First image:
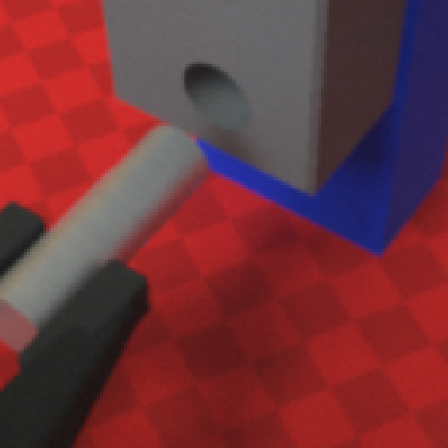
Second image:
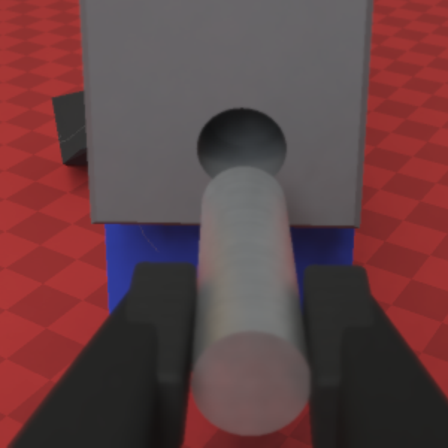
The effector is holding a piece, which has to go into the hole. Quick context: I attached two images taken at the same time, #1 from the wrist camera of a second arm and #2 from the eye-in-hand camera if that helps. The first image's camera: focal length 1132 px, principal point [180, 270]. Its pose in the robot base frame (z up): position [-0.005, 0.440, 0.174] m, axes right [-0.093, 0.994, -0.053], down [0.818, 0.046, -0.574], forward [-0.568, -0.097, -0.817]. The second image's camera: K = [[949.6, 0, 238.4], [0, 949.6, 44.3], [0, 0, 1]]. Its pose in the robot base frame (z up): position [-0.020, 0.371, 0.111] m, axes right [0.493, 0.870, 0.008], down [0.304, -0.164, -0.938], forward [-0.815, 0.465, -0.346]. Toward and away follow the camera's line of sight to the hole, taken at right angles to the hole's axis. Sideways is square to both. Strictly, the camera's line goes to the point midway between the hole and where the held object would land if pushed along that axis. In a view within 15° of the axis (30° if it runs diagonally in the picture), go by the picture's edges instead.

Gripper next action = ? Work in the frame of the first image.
Swing the piece's back end 5° away from the camera, pivoting on its tip. Move the piece 1.7 mm left and 2.1 mm toward the camera. Then push it straight in.
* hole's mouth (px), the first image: [216, 96]
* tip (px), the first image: [178, 155]
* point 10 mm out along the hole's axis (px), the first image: [176, 139]
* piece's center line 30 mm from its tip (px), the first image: [47, 290]
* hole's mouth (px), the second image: [241, 149]
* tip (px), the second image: [243, 205]
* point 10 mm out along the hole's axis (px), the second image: [240, 184]
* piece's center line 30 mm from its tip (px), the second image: [249, 338]
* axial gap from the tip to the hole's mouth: 10.5 mm
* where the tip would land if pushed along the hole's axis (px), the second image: [244, 166]
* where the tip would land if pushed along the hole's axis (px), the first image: [219, 110]

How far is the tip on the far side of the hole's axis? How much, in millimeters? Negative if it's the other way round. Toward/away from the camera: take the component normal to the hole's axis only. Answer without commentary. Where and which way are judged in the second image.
2.7

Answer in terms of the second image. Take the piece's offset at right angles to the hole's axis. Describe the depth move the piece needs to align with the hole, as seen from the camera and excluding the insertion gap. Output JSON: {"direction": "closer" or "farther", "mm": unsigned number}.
{"direction": "closer", "mm": 2.7}
